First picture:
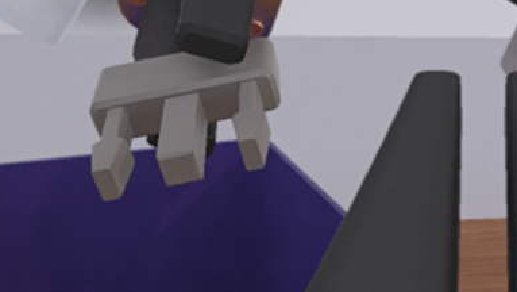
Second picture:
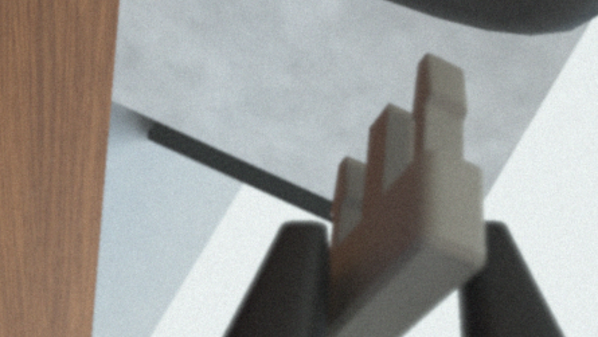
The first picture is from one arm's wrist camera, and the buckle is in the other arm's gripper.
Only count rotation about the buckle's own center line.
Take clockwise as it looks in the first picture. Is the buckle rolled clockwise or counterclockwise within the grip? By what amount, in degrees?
Counterclockwise, 30 deg
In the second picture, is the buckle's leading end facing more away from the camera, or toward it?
Away
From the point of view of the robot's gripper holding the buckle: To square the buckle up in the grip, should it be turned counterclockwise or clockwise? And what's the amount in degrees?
Counterclockwise, 30 deg
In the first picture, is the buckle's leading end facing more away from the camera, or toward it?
Toward
